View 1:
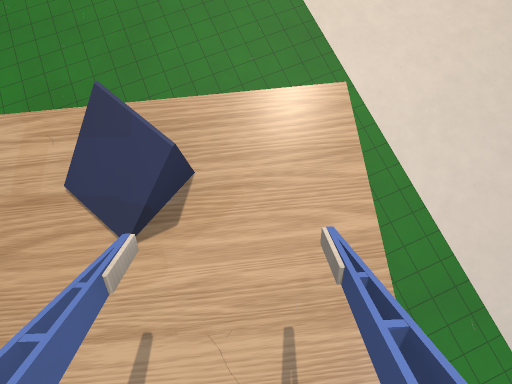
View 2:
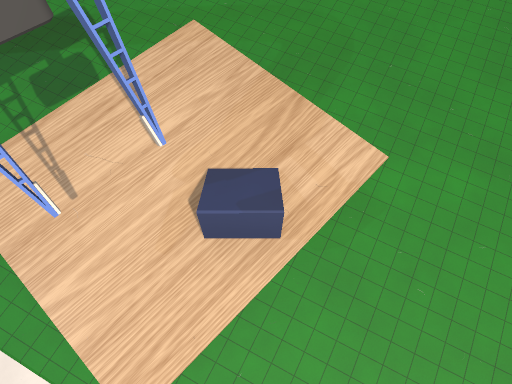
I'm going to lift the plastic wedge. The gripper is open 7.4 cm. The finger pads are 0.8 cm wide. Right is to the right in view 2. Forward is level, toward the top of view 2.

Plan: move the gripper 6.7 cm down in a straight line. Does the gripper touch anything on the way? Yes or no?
Yes
